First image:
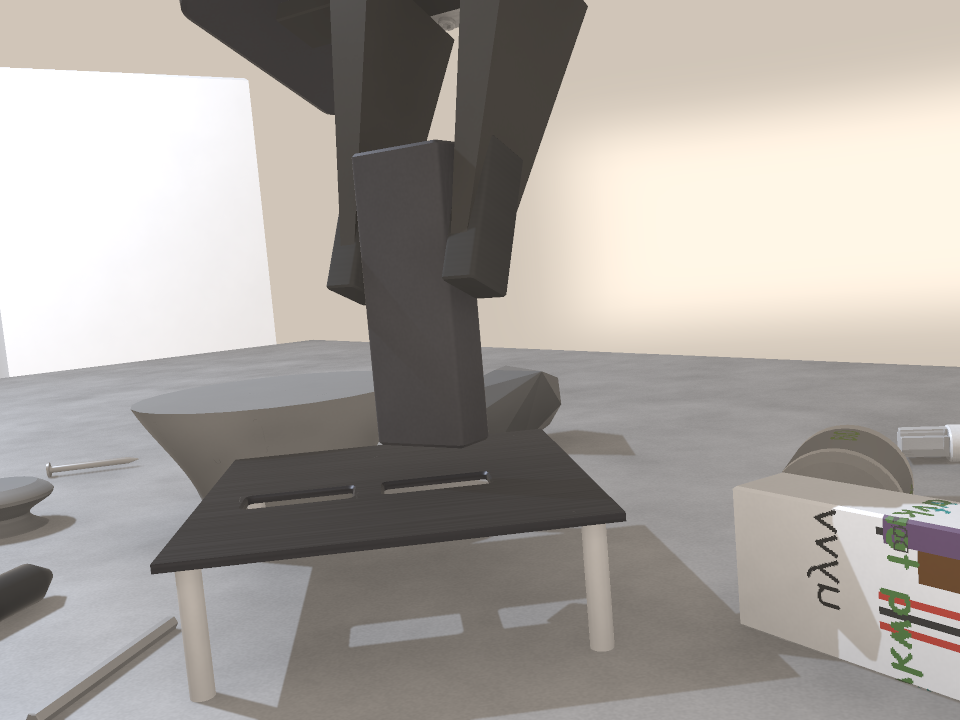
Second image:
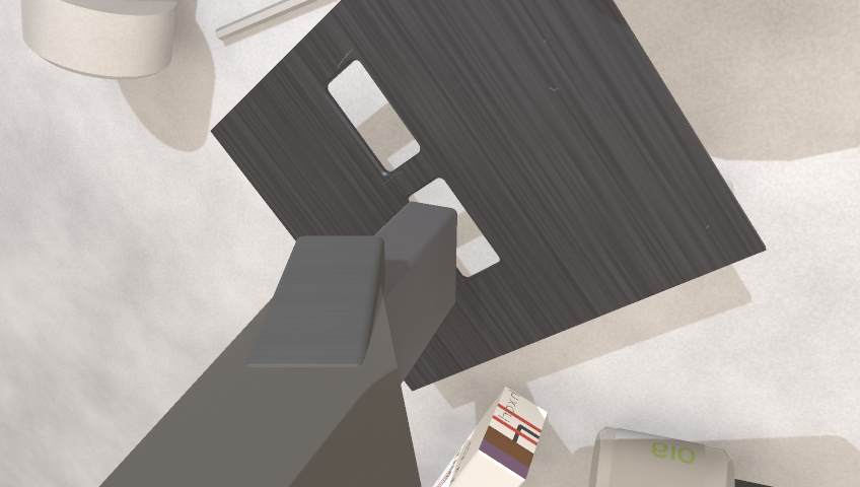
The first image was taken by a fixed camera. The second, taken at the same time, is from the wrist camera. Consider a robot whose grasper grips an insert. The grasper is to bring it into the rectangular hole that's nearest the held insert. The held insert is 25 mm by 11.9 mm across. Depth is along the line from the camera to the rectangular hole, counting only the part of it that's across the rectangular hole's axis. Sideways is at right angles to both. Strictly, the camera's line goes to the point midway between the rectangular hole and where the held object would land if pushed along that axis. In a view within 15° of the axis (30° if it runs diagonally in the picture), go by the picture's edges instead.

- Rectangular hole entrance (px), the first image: (436, 482)
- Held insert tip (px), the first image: (433, 442)
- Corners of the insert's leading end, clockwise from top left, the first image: (381, 444), (407, 436), (486, 439), (462, 448)
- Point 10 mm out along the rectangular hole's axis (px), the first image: (432, 441)
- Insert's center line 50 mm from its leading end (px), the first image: (414, 230)
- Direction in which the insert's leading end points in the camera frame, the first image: [0.08, 0.99, 0.10]
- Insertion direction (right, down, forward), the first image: [0.08, 0.99, 0.10]
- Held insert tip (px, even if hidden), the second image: (433, 252)
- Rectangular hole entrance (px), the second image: (451, 231)
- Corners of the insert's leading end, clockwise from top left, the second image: (411, 202), (455, 210), (453, 300), (413, 291)
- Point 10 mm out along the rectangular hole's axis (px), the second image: (436, 249)
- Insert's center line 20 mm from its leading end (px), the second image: (396, 297)
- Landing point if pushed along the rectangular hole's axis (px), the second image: (448, 234)
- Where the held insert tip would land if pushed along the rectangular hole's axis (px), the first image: (437, 483)
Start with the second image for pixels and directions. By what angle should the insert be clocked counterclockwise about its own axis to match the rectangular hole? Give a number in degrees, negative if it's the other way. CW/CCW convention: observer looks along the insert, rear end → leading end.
+39
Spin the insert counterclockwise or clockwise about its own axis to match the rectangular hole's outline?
Counterclockwise
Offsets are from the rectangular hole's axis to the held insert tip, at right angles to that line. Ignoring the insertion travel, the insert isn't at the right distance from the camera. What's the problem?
It's too far from the camera.
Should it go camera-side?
Yes.
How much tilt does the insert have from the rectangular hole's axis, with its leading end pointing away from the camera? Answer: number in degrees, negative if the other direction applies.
0
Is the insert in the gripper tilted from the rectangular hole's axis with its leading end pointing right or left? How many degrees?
0°
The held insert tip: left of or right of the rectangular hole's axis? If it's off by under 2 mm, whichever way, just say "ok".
ok
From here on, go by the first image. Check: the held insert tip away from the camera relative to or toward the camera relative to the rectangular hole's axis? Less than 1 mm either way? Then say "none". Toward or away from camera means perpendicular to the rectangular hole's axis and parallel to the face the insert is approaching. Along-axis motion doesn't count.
Toward
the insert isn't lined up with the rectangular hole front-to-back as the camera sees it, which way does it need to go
back, away from the camera
